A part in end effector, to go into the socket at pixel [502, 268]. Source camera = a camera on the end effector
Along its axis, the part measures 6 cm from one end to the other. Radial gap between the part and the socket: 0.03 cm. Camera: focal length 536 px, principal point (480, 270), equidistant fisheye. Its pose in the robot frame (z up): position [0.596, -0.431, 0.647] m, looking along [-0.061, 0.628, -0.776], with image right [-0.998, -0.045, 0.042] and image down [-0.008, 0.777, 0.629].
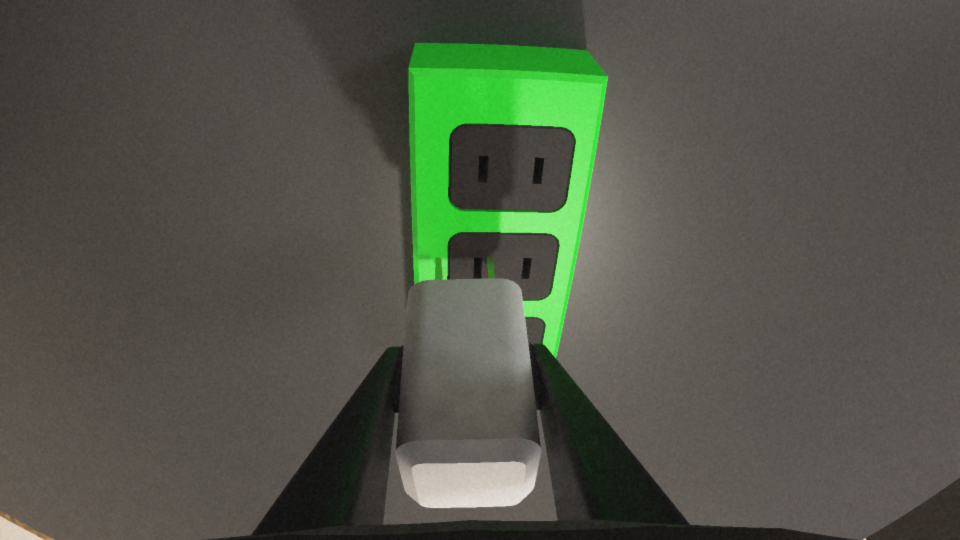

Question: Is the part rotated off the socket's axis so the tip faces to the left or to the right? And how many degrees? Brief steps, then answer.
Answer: Tip at (464, 265)
50 mm back along its center line: (468, 439)
If it were straight, that would be at (470, 434)
The difference has a component of 3.0 px to the left
At about 5.35 px/mm, that's 3.0 / 5.35 = 0.6 mm
Its tail end leans asin(0.6 / 50) = 1° that way, so its tip points to the right
=> 1° right

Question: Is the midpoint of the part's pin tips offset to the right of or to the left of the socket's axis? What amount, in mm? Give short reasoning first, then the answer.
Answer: Tip at (464, 265), socket at (502, 268)
Gap along the axis ≈ 2.4 mm
Pushed straight in, it lands at (464, 259)
Its miss has a component of 37.1 px to the left
Scale that way ≈ 3.89 px/mm
Offset = 37.1 / 3.89 = 9.5 mm
=> 9.5 mm left

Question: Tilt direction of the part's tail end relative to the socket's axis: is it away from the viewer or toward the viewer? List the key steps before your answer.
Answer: Tip at (464, 265)
50 mm back along its center line: (468, 439)
If it were straight, that would be at (470, 434)
The difference has a component of 5.7 px away from the viewer
At about 2.9 px/mm, that's 5.7 / 2.9 = 2.0 mm
Its tail end leans asin(2.0 / 50) = 2° that way, so its tip points toward the viewer
=> away

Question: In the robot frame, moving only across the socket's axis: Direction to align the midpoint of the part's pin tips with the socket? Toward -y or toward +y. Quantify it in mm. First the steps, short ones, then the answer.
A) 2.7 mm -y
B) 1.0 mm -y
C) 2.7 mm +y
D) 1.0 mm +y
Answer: Move to the right ≈ 9.5 mm, along [-0.99, -0.11, 0.00]
Move away from the viewer ≈ 3.8 mm, along [-0.11, 0.99, 0.00]
y: 9.5 × -0.11 + 3.8 × 0.99 = 2.7 mm
=> C

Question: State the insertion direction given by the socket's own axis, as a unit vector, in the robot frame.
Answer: [0.00, 0.00, -1.00]

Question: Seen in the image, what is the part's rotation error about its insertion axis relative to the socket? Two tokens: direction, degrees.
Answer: anticlockwise 2

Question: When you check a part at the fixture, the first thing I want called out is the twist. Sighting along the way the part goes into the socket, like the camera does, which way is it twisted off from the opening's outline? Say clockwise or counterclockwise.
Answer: counterclockwise

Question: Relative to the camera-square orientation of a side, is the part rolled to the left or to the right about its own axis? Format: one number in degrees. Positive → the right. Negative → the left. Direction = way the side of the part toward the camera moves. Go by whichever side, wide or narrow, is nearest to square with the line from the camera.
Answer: 0

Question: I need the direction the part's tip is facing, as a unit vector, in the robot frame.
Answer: [-0.01, -0.04, -1.00]

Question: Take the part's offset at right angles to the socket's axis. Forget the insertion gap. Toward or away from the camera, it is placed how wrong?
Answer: Too much toward the camera

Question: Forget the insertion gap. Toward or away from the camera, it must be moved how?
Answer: Away from the camera

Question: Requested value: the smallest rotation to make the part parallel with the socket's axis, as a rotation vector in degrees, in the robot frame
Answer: [2, 0, 0]
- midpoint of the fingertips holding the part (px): (466, 352)
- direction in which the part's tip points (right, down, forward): [-0.03, -0.66, 0.75]
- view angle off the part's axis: 41°
